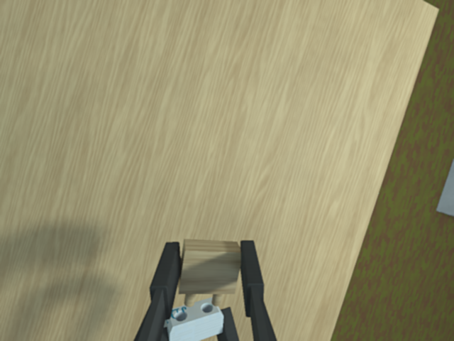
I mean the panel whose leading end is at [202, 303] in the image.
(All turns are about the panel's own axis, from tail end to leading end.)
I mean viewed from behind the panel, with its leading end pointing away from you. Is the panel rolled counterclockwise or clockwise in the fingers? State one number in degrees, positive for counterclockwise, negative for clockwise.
11
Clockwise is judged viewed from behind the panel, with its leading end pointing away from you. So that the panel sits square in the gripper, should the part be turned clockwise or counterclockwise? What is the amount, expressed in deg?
clockwise, 11 degrees
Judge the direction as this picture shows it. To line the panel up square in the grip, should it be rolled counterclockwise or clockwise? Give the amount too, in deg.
clockwise, 11 degrees
